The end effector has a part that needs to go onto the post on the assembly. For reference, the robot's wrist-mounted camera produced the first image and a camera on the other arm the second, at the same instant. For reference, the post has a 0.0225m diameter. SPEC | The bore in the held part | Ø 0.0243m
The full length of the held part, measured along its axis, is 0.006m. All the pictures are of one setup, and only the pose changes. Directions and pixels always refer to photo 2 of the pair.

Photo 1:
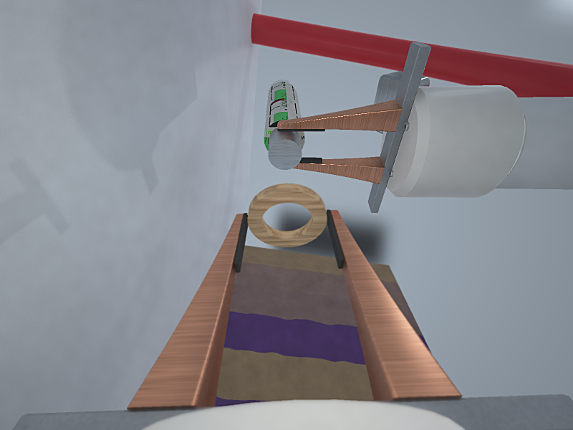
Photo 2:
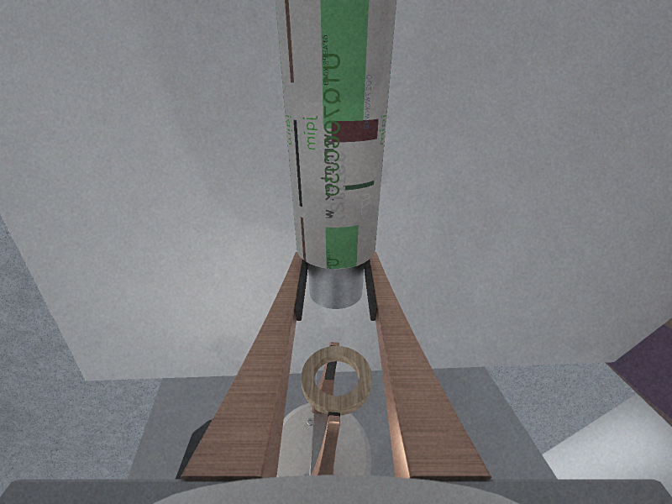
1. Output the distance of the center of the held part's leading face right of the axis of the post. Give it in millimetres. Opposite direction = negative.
0.3
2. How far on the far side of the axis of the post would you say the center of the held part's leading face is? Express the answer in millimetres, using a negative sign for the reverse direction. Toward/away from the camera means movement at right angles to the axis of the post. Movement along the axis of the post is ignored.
0.1
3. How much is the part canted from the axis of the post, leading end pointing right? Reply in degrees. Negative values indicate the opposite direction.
0
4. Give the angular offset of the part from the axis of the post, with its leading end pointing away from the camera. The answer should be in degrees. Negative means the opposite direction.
0
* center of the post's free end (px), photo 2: (335, 290)
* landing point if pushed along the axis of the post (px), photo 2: (336, 290)
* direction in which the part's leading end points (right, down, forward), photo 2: [0.00, -0.86, -0.52]

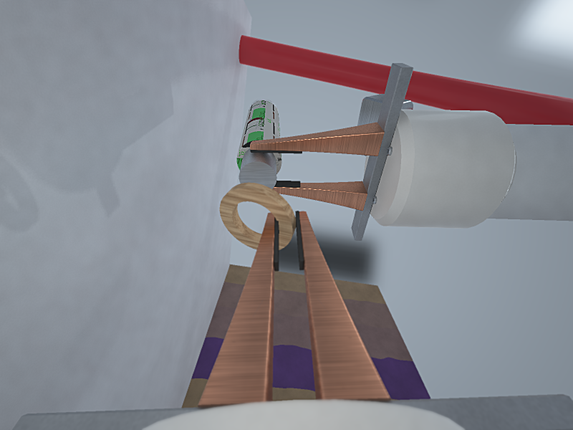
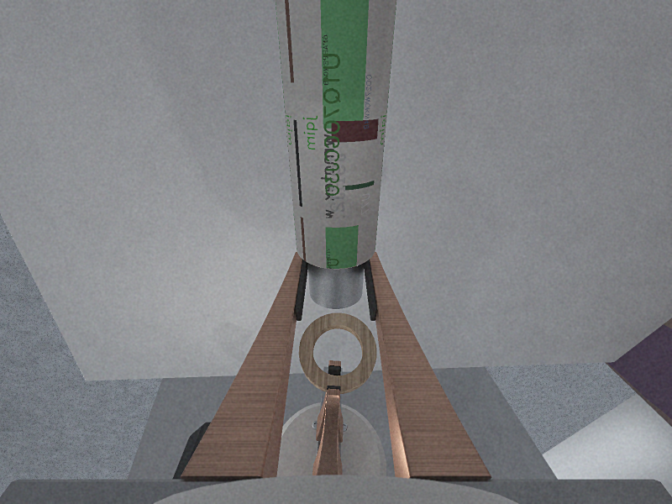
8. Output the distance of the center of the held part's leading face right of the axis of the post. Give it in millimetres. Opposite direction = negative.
0.9
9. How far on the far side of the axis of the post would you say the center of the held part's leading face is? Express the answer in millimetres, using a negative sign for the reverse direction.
-2.4
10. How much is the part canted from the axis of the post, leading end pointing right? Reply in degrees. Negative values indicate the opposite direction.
1
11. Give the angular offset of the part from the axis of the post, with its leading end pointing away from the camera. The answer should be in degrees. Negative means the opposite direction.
-22
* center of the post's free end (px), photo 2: (335, 290)
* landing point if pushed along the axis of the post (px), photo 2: (338, 294)
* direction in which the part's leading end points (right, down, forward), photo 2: [0.01, -0.60, -0.80]

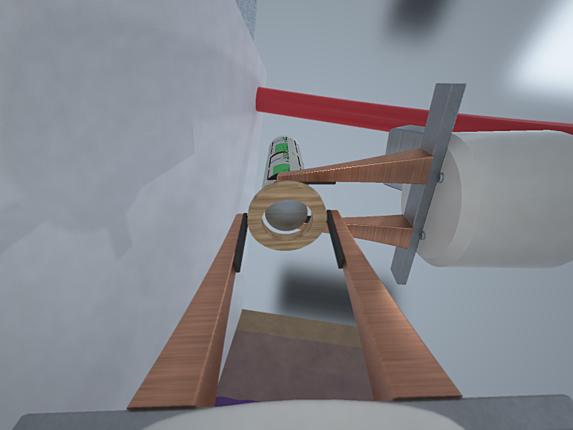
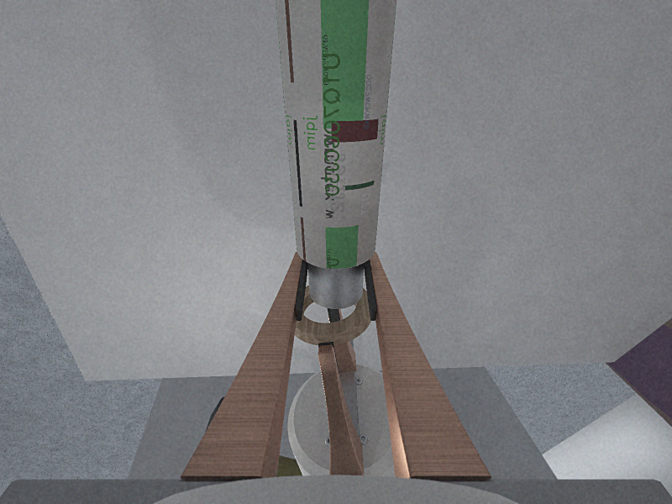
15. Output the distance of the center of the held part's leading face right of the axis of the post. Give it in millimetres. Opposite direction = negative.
-3.1
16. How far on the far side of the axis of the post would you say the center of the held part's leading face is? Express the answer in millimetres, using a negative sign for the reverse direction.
-0.1
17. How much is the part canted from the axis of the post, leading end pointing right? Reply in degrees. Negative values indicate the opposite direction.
-5
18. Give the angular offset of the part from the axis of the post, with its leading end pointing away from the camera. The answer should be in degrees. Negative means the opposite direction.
3
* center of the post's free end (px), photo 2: (335, 290)
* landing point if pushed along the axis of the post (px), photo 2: (328, 291)
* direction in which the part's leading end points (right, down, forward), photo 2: [-0.09, -0.88, -0.47]
